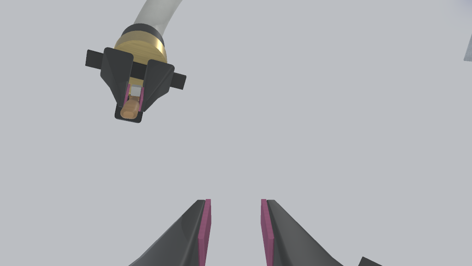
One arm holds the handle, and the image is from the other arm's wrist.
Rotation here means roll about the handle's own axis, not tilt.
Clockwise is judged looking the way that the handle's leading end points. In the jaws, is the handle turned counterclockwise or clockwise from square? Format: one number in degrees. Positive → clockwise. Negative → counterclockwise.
+6.6

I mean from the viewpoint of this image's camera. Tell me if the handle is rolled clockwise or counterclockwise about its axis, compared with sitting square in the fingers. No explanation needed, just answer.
Counterclockwise
